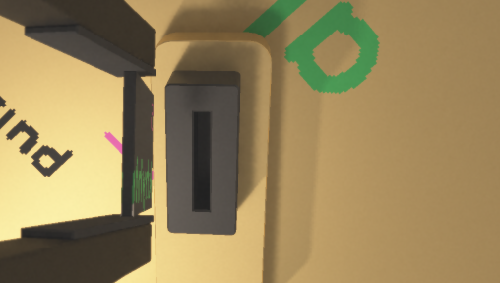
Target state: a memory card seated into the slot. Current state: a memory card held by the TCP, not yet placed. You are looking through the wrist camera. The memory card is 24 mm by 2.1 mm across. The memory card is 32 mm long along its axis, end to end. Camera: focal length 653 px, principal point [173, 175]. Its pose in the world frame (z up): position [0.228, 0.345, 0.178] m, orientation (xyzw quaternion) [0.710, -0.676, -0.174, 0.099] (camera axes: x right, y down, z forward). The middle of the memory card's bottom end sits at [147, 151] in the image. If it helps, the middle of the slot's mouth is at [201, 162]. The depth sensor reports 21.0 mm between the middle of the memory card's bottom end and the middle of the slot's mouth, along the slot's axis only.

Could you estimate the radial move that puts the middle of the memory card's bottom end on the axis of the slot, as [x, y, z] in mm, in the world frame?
[-10.0, -10.5, 0.0]
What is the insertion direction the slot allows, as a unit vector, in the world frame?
[0.00, 0.00, -1.00]
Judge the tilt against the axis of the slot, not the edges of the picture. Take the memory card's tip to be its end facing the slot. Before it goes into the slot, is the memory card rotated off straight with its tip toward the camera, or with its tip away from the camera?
It's rotated with its tip away from the camera.
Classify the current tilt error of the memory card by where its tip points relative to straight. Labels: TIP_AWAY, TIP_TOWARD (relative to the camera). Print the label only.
TIP_AWAY
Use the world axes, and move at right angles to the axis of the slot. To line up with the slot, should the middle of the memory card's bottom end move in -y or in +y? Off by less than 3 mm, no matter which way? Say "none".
-y
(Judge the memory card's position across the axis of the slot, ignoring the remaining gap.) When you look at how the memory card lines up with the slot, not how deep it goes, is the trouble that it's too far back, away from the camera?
No
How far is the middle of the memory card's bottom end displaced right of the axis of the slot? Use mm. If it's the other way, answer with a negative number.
-12.6
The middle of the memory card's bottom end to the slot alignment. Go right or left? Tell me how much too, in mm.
12.6 mm right
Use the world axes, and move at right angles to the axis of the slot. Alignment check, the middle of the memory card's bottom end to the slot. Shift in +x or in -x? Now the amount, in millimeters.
10.0 mm -x
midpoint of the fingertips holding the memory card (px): [135, 145]
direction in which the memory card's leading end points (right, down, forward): [0.06, 0.00, 1.00]
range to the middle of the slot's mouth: 16.2 cm
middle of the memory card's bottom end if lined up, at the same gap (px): [194, 197]
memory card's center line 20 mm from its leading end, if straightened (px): [131, 188]
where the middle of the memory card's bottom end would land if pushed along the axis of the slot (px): [160, 121]
